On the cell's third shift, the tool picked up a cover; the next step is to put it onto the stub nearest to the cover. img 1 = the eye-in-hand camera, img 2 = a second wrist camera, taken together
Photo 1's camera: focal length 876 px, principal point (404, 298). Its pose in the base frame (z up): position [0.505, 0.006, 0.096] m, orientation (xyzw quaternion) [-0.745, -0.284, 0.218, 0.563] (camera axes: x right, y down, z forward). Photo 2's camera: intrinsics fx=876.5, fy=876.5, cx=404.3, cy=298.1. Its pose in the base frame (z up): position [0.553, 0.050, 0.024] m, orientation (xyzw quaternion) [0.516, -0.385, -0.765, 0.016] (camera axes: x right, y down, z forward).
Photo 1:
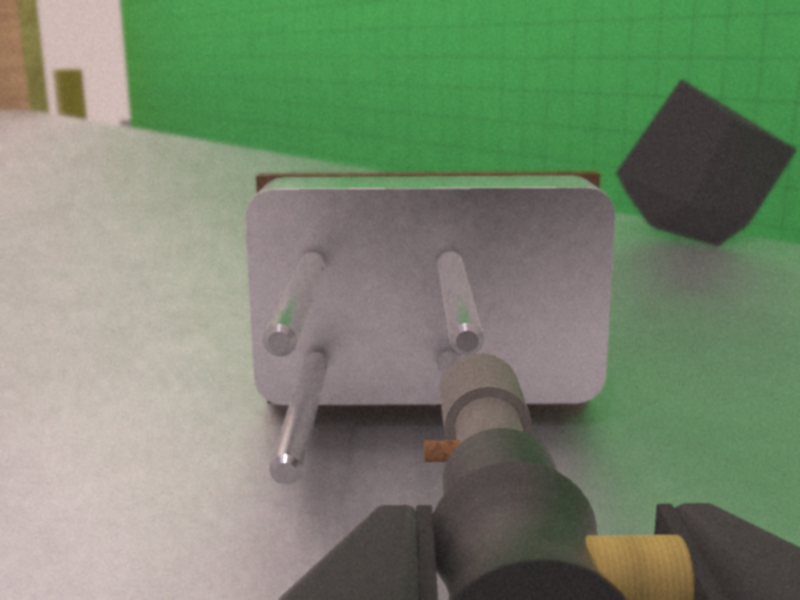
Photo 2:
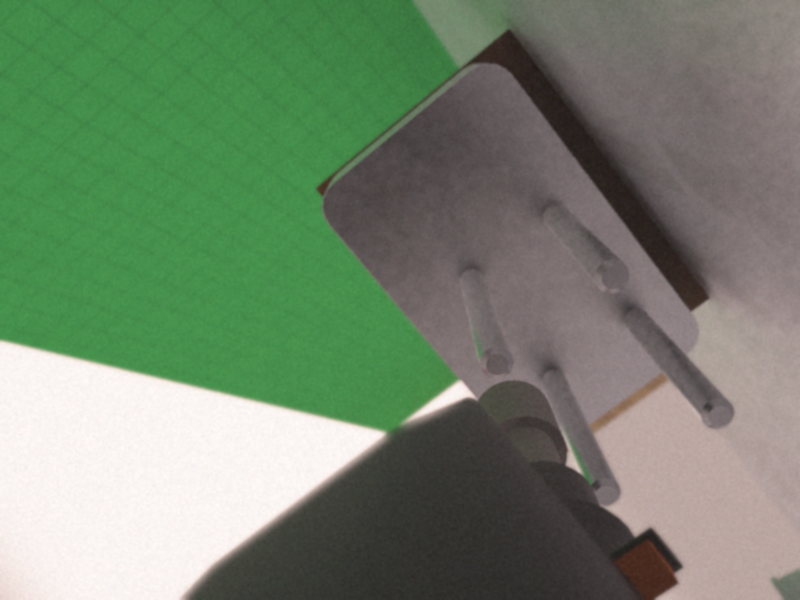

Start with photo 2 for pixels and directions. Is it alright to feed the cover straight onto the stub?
Yes. It's lined up and straight, so guide it straight on.
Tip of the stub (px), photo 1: (467, 341)
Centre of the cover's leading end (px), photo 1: (479, 389)
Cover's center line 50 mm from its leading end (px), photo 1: (521, 577)
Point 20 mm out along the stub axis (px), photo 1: (476, 381)
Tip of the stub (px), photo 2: (497, 364)
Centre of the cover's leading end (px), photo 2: (512, 416)
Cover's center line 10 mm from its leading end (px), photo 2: (520, 443)
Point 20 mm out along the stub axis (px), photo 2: (510, 407)
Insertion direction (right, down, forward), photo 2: [0.00, -0.27, 0.96]
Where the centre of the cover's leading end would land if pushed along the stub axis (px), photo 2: (496, 363)
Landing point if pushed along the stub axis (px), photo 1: (468, 341)
